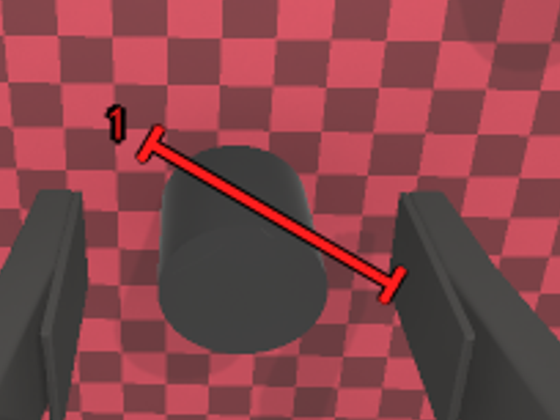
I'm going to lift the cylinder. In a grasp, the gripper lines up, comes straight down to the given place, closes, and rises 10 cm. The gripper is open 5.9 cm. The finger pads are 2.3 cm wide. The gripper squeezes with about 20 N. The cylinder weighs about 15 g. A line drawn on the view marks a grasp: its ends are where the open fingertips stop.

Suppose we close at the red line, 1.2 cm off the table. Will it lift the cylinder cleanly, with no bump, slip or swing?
Yes
